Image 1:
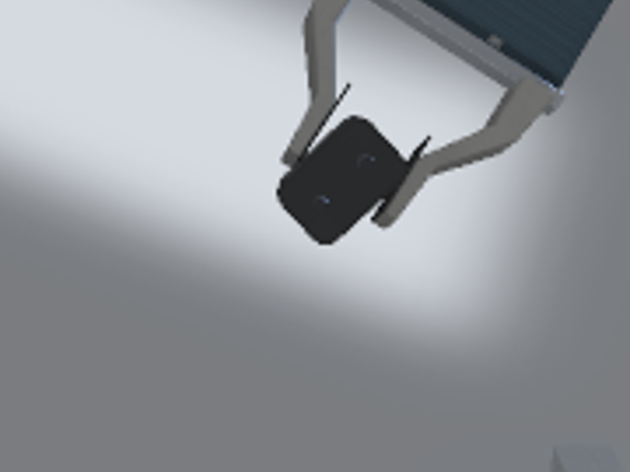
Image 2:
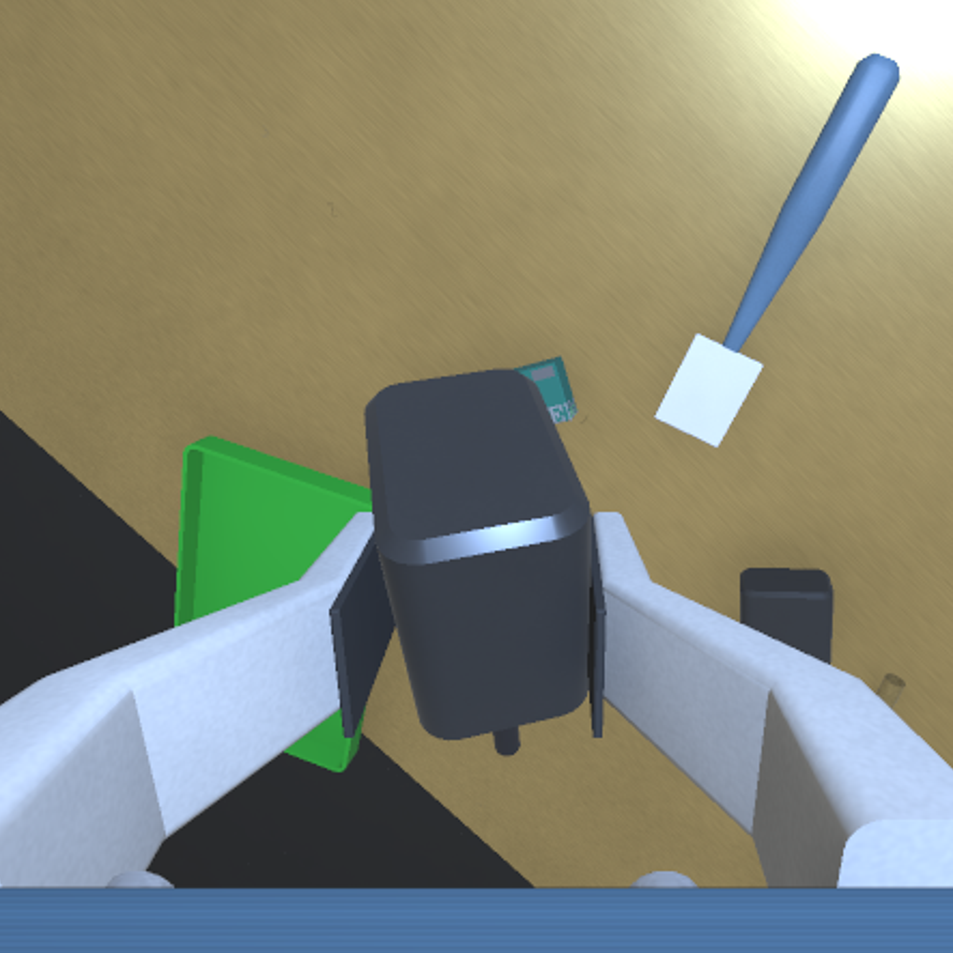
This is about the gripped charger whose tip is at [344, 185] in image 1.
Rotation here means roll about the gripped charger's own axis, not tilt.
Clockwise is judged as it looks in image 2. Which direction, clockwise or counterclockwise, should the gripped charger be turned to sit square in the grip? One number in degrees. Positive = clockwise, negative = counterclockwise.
14
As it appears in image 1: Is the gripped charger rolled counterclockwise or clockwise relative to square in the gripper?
Clockwise
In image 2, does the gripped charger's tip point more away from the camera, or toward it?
Away
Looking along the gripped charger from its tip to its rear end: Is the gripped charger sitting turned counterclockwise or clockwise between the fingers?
Clockwise
